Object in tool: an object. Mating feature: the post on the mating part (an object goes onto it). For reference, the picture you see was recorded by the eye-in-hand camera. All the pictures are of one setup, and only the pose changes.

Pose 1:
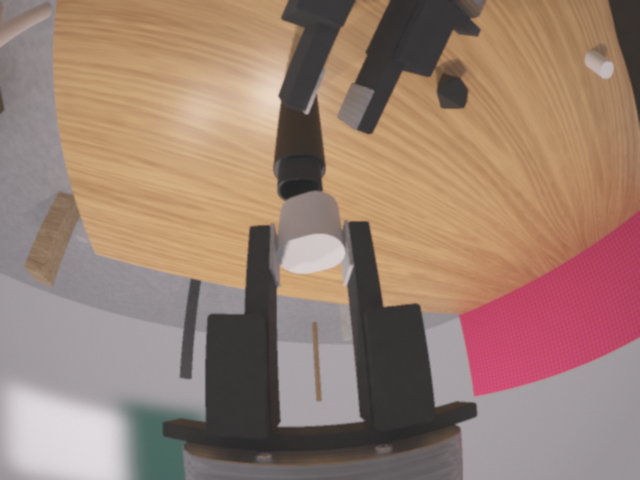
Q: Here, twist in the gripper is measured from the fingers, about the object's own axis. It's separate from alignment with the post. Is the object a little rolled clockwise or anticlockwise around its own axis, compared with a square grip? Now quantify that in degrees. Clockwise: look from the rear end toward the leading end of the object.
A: Anticlockwise, 20°
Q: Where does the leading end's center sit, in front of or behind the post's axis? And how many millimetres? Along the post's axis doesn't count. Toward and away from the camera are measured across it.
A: Behind, 0.2 mm
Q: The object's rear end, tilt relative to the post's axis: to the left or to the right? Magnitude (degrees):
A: Left, 1°
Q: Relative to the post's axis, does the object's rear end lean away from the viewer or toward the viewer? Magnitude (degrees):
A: Toward, 11°
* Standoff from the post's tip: 13.4 mm

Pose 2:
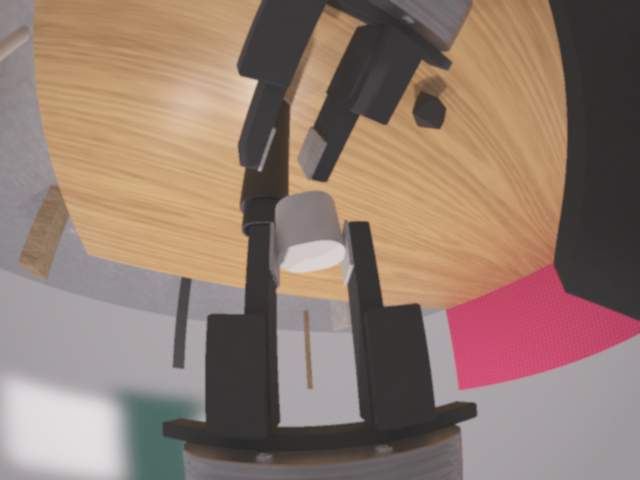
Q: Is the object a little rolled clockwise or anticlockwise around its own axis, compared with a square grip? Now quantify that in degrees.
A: Anticlockwise, 10°
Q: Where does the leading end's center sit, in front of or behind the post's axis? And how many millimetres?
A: In front, 24.4 mm
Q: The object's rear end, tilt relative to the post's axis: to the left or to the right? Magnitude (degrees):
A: Right, 3°
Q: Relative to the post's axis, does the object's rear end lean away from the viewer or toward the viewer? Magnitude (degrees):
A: Toward, 6°
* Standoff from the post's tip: 2.9 mm
